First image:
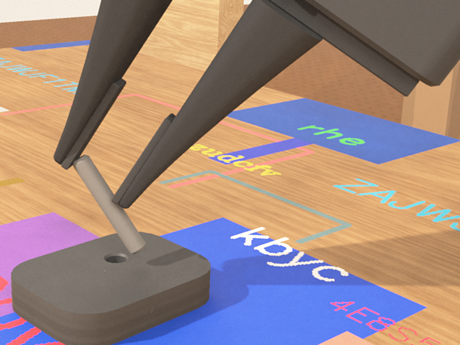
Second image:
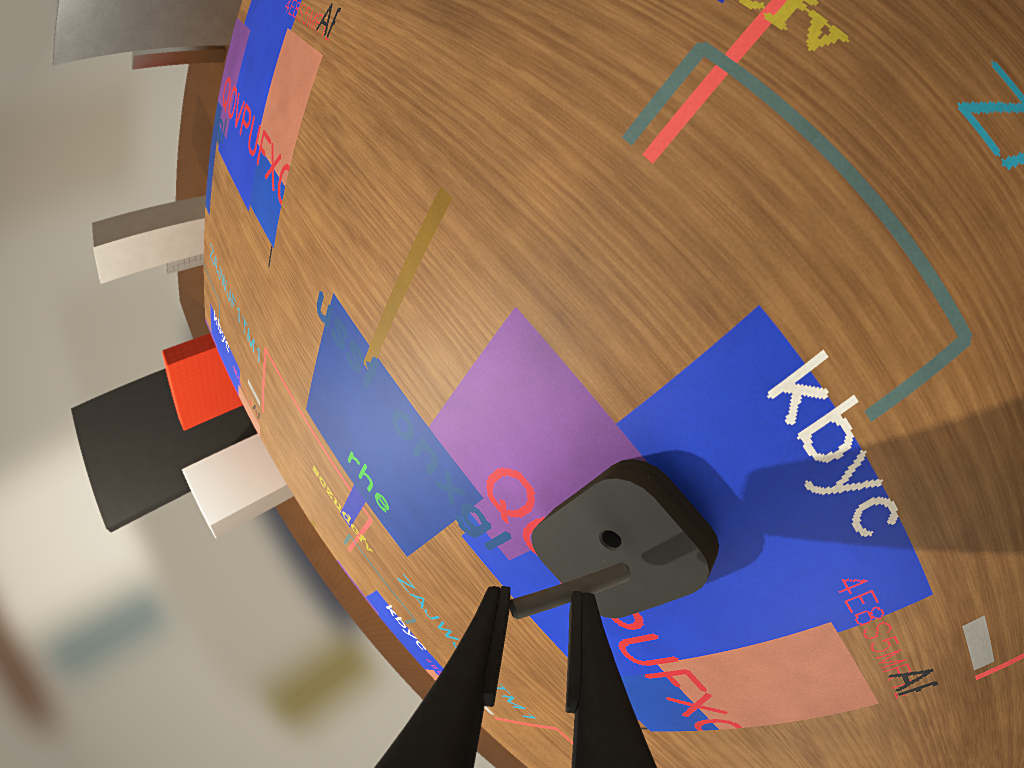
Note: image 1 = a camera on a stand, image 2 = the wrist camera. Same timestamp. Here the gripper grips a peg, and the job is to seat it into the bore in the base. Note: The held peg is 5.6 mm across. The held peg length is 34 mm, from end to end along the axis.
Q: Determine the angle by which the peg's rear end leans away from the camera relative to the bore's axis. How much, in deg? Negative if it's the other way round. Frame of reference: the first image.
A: 8
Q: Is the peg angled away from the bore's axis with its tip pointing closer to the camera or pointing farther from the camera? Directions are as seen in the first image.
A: Closer
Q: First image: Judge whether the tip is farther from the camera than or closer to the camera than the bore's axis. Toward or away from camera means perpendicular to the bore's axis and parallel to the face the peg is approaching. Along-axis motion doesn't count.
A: Closer
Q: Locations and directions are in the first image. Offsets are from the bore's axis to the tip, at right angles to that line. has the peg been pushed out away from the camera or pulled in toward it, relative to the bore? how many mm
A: pulled in toward the camera, 5.4 mm
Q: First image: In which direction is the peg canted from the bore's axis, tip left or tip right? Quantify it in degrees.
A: Right, 33°
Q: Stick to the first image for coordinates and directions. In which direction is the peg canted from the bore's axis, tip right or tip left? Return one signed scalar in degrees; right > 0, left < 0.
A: 33
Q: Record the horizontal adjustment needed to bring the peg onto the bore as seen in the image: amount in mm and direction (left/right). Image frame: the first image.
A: 7.1 mm left
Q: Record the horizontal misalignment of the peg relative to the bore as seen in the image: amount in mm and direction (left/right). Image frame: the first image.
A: 7.1 mm right
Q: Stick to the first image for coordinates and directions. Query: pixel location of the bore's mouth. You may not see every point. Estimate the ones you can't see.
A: (116, 258)
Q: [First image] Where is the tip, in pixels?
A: (139, 250)
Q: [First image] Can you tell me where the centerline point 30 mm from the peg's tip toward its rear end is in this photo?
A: (85, 168)
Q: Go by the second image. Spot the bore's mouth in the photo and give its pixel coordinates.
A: (610, 540)
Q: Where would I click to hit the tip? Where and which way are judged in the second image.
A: (626, 570)
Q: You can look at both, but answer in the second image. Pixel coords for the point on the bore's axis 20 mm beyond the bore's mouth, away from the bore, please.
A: (574, 586)
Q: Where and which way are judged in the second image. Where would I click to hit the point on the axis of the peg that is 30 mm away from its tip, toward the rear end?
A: (524, 606)
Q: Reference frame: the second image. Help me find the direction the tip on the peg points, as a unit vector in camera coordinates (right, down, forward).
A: [0.94, -0.17, 0.28]
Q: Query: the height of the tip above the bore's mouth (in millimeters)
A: 5.0 mm
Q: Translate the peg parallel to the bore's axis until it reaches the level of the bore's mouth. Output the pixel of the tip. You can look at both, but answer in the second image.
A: (634, 559)
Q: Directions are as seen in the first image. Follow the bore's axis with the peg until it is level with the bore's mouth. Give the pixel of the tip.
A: (139, 265)
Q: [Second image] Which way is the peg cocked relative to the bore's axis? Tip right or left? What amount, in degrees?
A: Right, 32°
